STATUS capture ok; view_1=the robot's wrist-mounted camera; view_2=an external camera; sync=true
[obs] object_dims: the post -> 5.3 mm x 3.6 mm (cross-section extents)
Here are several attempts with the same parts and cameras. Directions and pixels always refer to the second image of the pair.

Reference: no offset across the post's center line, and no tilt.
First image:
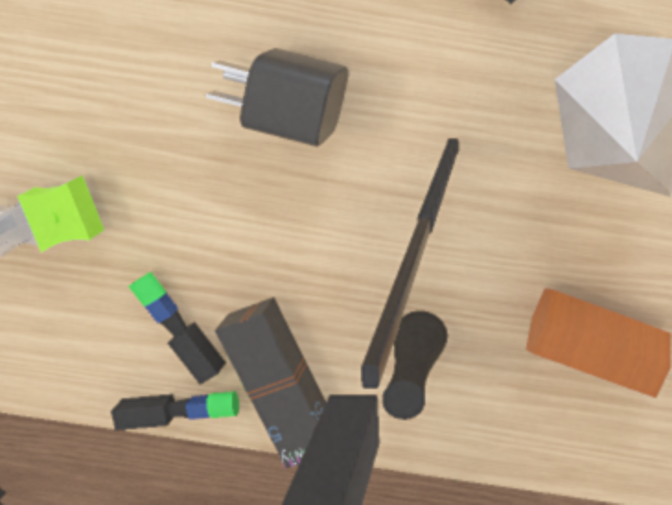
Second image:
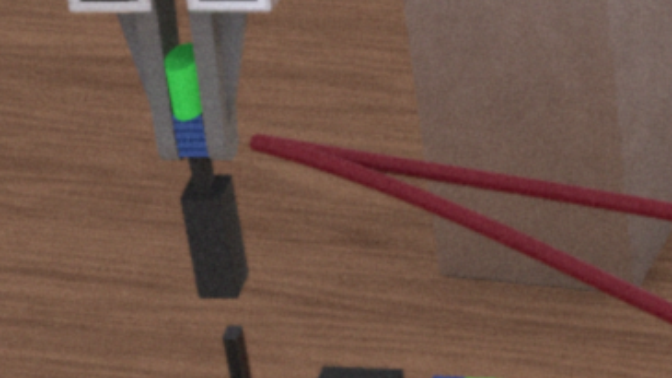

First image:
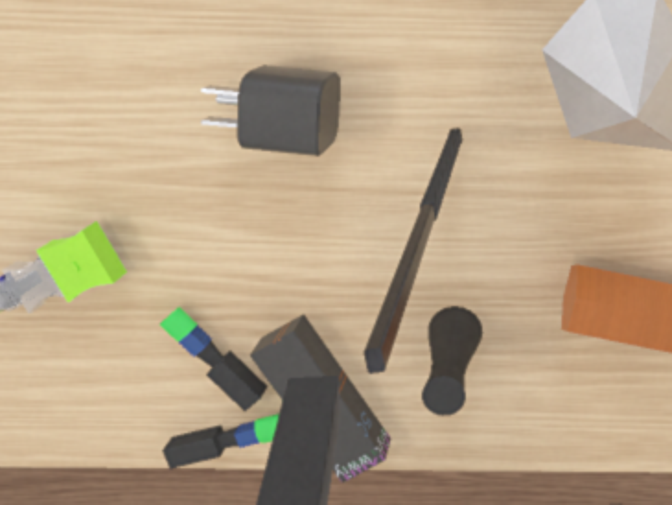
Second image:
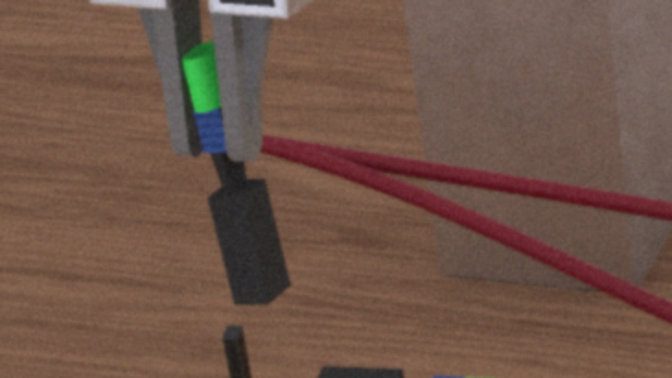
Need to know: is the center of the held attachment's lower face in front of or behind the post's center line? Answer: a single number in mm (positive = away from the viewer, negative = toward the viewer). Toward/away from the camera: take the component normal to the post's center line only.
-3.4

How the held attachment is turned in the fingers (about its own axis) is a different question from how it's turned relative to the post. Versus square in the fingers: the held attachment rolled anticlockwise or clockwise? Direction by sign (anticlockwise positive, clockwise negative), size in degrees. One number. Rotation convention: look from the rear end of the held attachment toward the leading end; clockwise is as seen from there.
-5

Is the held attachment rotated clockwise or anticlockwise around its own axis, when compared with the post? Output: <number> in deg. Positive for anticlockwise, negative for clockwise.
-13

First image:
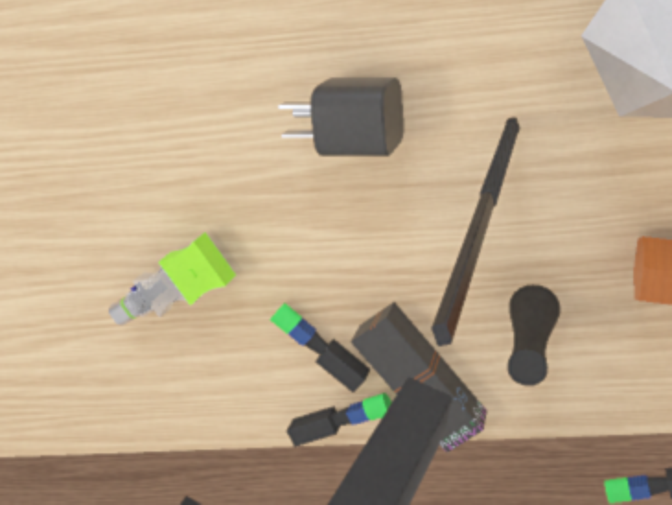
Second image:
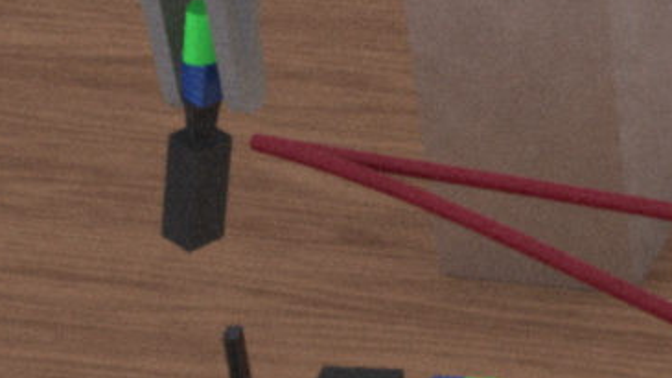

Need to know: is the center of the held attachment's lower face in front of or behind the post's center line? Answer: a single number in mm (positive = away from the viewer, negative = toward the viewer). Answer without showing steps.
-1.6

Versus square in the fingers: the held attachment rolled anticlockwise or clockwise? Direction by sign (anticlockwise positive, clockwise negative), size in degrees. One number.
-13

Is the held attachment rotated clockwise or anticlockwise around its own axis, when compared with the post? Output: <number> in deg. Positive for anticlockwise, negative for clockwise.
-30

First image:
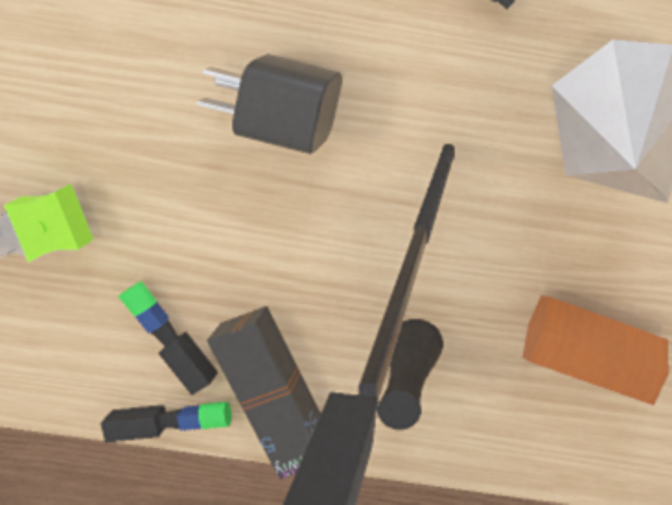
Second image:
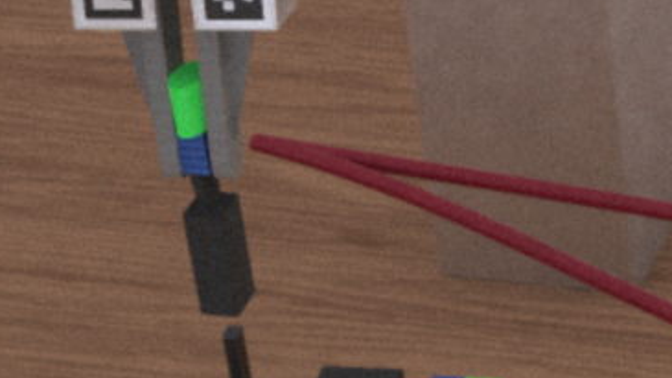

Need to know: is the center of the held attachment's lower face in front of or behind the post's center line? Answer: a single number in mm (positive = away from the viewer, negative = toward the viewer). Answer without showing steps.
-2.0

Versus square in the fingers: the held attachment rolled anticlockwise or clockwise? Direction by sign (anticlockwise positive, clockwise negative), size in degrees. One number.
-8

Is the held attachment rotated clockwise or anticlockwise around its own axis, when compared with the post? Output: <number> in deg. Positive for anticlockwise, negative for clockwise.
-8

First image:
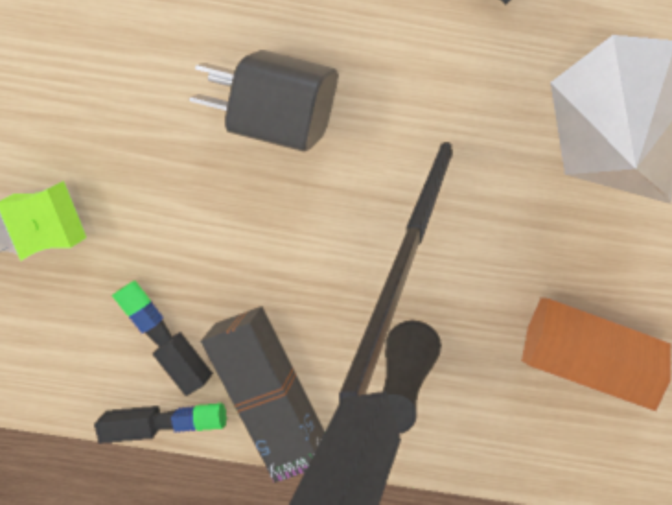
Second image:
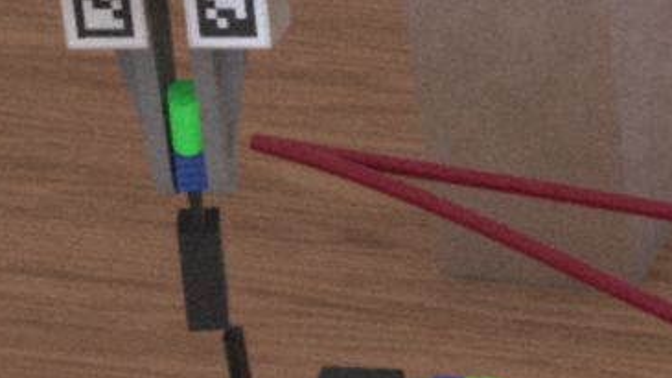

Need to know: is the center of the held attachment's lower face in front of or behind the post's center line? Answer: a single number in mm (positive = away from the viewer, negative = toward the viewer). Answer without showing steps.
2.2

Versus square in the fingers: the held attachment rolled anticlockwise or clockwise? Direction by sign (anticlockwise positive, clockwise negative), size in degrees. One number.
14

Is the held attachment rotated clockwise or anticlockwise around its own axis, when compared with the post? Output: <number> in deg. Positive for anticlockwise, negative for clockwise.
14

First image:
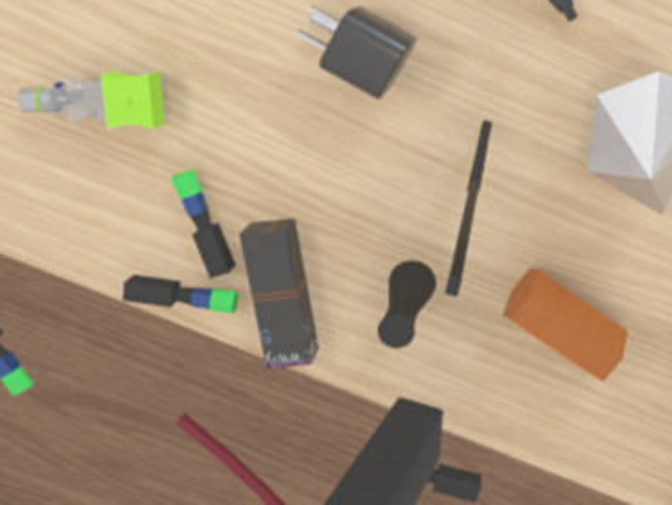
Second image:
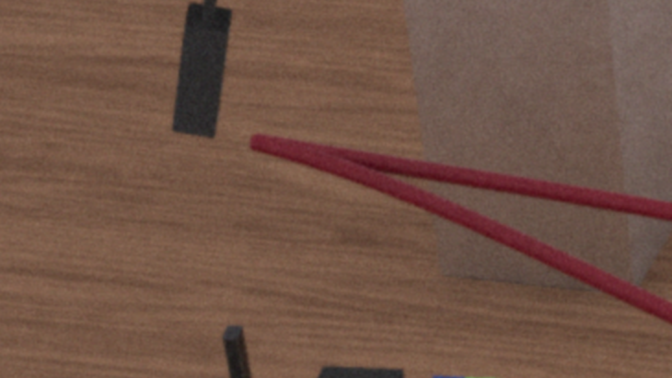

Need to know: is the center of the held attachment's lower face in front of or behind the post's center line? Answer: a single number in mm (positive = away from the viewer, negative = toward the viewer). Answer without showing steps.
-2.2

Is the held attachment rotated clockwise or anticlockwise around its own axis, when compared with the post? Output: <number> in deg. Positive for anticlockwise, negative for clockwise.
9
